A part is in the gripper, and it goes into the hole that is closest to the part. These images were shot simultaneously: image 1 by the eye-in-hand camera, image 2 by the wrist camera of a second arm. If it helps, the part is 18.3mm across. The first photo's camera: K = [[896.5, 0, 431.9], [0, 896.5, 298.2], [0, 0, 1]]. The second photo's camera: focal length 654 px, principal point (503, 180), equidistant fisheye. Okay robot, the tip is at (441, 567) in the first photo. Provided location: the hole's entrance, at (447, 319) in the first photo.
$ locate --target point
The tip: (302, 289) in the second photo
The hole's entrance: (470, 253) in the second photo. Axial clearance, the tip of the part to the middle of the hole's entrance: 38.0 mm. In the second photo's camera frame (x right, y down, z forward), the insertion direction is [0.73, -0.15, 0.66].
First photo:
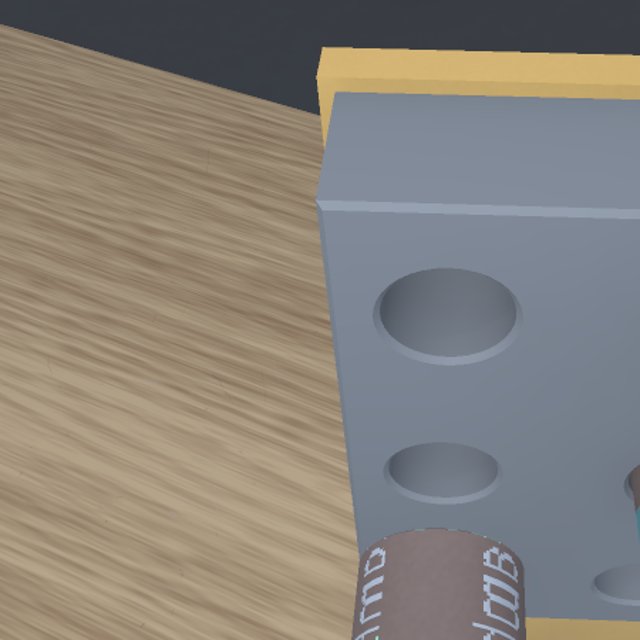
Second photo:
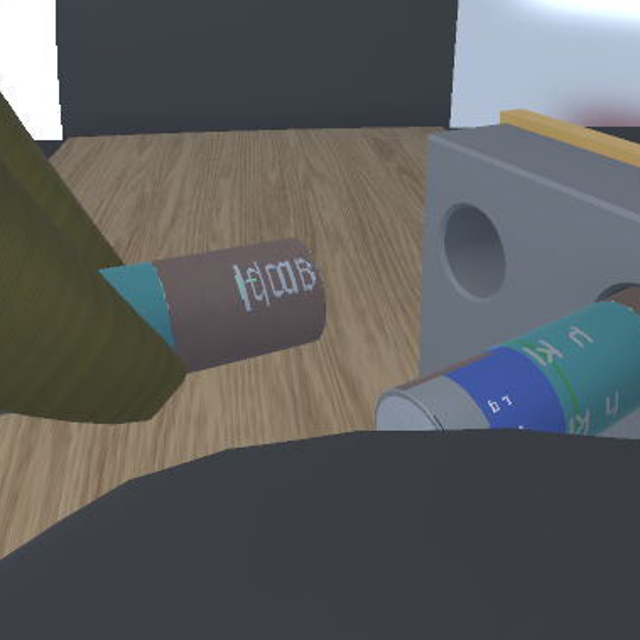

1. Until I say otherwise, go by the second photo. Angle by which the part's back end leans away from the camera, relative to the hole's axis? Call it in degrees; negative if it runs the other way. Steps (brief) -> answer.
Tip at (302, 289)
20 mm back along its center line: (192, 312)
If it were straight, that would be at (193, 317)
The difference has a component of 0.5 px closer to the camera
At about 1.31 px/mm, that's 0.5 / 1.31 = 0.4 mm
Its back end leans asin(0.4 / 20) = 1° that way, so its tip points farther from the camera
Answer: -1
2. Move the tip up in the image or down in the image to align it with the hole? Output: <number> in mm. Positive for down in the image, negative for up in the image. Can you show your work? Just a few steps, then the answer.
Tip at (302, 289), hole at (470, 253)
Gap along the axis ≈ 38.0 mm
Pushed straight in, it lands at (471, 243)
Its miss has a component of 9.5 px up in the image
Scale that way ≈ 4.9 px/mm
Offset = 9.5 / 4.9 = 1.9 mm
Answer: 1.9
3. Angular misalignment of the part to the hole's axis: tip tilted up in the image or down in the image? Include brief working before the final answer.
Tip at (302, 289)
20 mm back along its center line: (192, 312)
If it were straight, that would be at (193, 317)
The difference has a component of 5.0 px up in the image
At about 6.34 px/mm, that's 5.0 / 6.34 = 0.8 mm
Its back end leans asin(0.8 / 20) = 2° that way, so its tip points down in the image
Answer: down
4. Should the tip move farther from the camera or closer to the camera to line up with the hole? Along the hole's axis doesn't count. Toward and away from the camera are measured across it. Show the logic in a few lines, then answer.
The second photo: tip at (302, 289), hole at (470, 253)
The first photo: tip at (441, 567), hole at (447, 319)
Let g be the gap along the axis, d the offset away from the second photo's camera, and s the offset downward in the second photo
s ≈ -1.9 mm
In the second photo it looks 29.4 mm out along the axis: 0.8 g + 0.61 d + 0.01 s = 29.4
In the first photo it looks 0.1 mm across the axis (right is positive): -0.86 d + 0.52 s = 0.1
Solving: g = 37.7 mm, d = -1.3 mm
Answer: farther
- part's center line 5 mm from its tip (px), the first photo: (439, 611)
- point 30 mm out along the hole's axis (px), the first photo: (441, 512)
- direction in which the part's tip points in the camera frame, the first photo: [0.04, -0.72, 0.69]
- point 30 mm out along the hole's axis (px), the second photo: (342, 290)
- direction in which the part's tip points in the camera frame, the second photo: [0.73, -0.11, 0.68]
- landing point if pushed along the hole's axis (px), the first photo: (448, 309)
